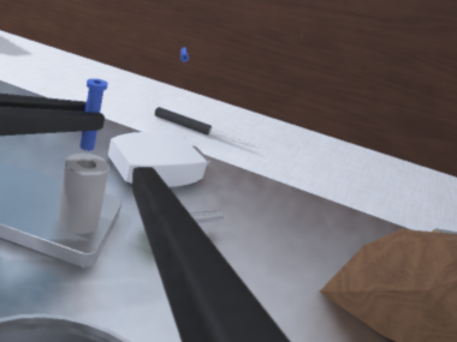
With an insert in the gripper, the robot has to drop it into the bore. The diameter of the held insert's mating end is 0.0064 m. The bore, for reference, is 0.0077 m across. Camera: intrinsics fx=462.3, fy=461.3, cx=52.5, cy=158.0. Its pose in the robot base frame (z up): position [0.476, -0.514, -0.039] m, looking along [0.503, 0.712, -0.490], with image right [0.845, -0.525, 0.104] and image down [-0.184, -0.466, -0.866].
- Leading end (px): (87, 147)
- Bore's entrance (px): (87, 163)
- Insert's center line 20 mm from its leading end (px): (93, 105)
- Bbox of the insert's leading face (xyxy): [79, 143, 94, 150]
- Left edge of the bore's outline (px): (78, 162)
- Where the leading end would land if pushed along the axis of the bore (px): (85, 158)
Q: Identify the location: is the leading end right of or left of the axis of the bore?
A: Left
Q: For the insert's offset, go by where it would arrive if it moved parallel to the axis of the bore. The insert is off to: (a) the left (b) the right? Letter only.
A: a
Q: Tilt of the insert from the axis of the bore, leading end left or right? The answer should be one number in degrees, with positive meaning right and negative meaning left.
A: 0
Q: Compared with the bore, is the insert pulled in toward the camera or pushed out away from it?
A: Pushed out
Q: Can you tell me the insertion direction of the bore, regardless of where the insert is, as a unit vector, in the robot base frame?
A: [0.00, 0.00, -1.00]
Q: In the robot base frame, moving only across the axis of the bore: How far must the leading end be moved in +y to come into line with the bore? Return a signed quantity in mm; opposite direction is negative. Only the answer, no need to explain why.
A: -4.2
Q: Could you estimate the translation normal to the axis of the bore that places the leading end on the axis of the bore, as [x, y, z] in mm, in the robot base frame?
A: [-1.9, -4.2, 0.0]
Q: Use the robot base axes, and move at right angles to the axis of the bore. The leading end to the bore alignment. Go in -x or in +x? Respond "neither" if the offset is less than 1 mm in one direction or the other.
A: -x
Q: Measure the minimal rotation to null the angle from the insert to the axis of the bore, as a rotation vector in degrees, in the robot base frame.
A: [0, 0, 0]
